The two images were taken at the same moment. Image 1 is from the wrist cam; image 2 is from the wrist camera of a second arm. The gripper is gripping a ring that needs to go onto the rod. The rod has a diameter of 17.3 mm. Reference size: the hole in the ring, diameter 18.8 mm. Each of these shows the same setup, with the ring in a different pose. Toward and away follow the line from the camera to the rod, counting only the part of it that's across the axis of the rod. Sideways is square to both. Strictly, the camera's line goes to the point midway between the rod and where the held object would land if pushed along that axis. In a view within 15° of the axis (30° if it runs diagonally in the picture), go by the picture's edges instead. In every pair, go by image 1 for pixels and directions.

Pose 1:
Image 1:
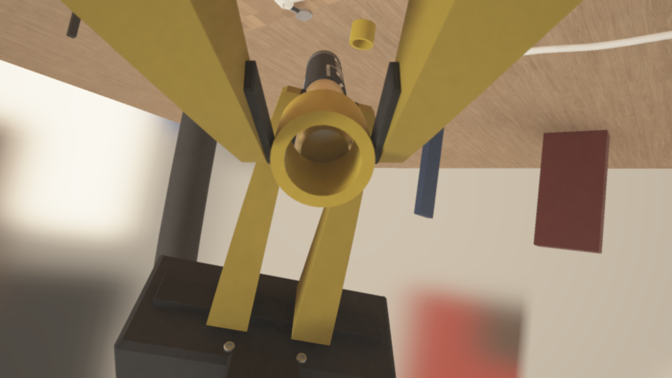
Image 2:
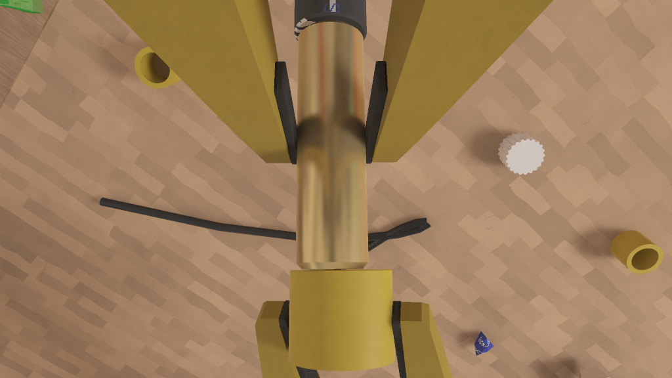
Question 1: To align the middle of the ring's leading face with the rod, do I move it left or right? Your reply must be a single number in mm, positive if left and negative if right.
-0.6
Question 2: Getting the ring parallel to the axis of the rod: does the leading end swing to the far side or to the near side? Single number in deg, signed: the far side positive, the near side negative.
0.0
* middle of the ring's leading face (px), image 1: (322, 132)
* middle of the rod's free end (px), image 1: (325, 152)

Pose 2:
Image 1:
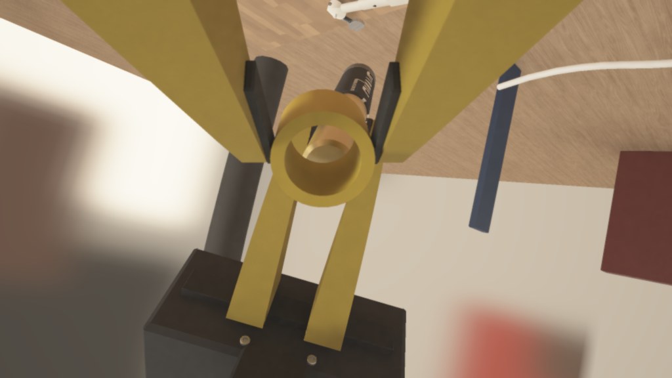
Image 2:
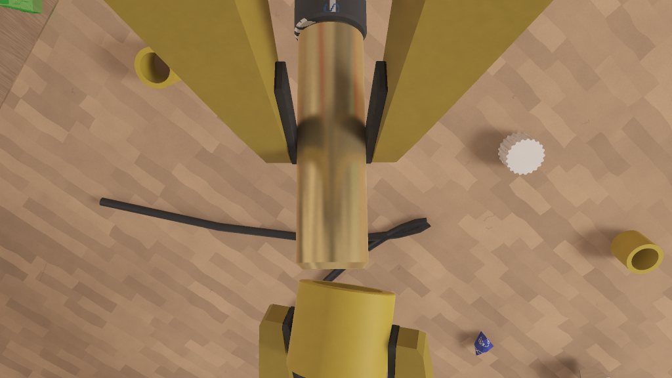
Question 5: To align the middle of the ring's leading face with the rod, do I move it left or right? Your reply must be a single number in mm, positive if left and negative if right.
-5.2
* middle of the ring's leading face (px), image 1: (322, 132)
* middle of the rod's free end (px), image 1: (327, 166)

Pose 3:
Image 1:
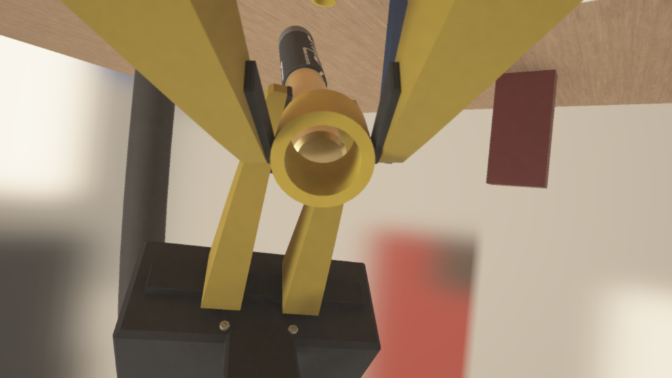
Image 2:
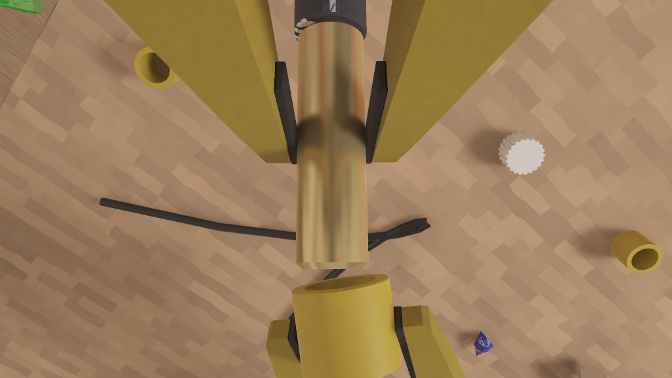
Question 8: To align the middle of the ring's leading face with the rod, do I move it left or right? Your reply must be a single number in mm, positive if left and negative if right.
+2.6
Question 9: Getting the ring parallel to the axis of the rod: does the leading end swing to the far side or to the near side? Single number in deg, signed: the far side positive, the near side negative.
-8.5
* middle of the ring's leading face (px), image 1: (322, 132)
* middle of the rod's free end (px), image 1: (319, 158)

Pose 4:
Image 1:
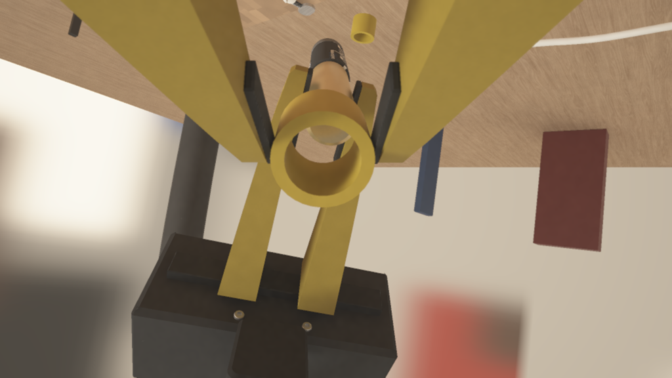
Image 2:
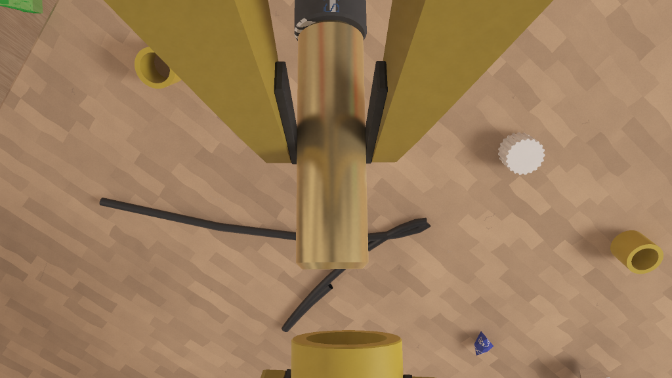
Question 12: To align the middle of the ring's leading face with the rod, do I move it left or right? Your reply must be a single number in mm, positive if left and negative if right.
-2.7
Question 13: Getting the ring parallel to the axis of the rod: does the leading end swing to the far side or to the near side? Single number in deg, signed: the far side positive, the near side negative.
0.0
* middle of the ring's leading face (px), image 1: (322, 132)
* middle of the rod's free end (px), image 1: (331, 122)

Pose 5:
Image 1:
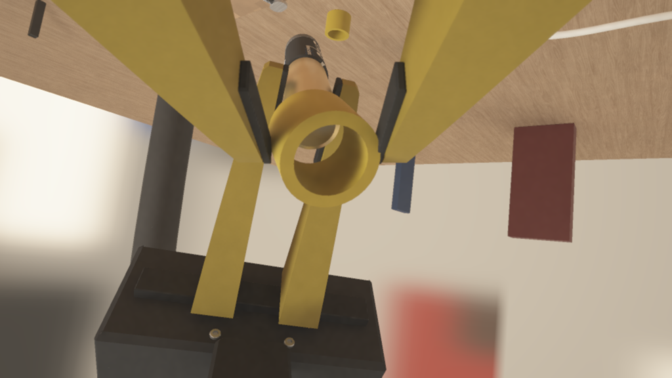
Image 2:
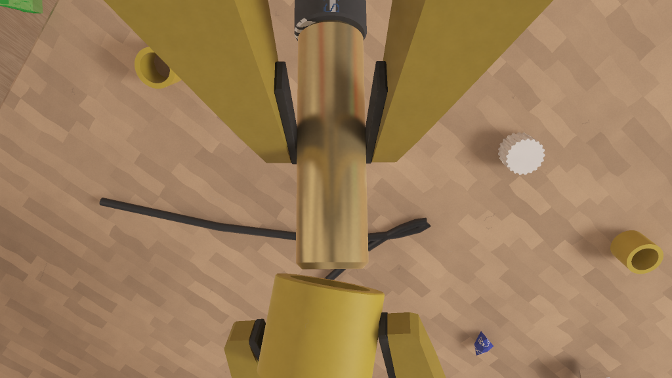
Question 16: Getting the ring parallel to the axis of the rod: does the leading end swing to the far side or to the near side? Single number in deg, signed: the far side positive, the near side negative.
+1.3
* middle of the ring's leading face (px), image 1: (312, 133)
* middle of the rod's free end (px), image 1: (311, 123)

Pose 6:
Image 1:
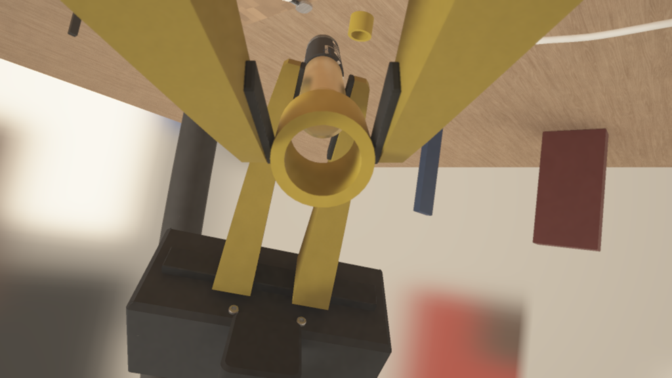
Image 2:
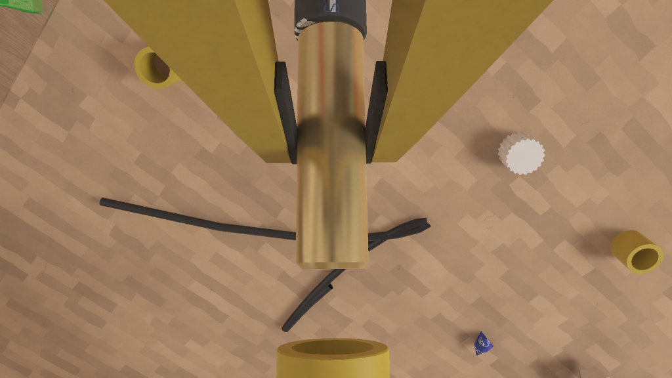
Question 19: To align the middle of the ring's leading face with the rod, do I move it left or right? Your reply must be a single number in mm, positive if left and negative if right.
0.0
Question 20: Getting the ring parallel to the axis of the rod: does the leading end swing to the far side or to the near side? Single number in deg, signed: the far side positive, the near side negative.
0.0
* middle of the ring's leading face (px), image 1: (322, 132)
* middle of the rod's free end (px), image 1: (322, 114)
